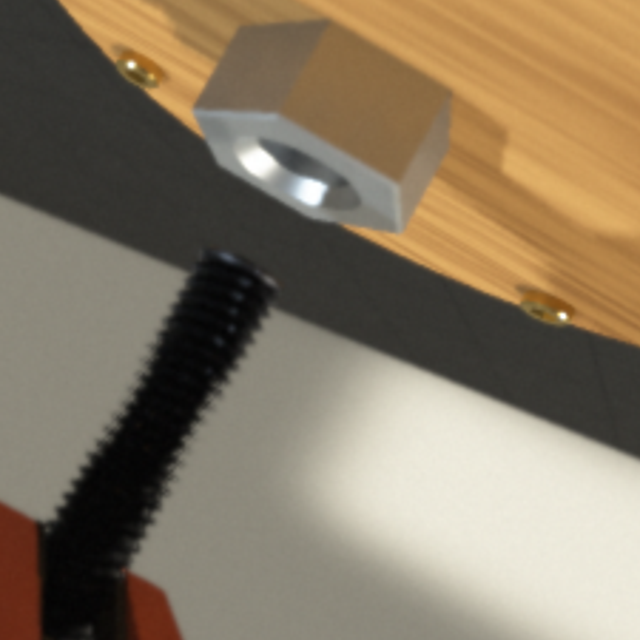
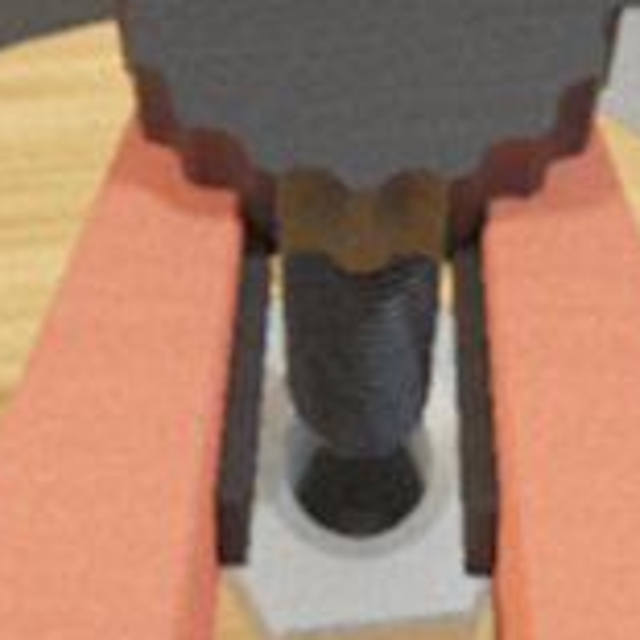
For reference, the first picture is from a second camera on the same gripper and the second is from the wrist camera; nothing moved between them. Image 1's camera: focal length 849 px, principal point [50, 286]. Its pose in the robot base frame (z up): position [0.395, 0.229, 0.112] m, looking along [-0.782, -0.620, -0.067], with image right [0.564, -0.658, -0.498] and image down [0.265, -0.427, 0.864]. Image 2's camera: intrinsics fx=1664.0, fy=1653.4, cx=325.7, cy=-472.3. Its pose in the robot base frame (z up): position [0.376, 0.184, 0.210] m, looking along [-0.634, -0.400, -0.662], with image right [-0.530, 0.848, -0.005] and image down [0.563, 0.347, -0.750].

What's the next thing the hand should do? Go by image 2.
It's lined up and straight, so guide it straight in.
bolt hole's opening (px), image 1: [295, 174]
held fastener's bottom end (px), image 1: [243, 267]
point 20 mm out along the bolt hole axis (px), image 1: [202, 340]
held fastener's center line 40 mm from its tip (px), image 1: [52, 608]
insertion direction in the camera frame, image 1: [0.50, -0.86, 0.07]
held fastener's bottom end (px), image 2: [359, 380]
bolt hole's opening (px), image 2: [358, 444]
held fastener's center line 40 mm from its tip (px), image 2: [365, 57]
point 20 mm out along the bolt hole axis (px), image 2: [360, 323]
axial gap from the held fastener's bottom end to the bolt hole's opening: 11 mm
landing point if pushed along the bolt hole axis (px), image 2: [358, 444]
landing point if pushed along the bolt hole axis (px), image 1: [295, 174]
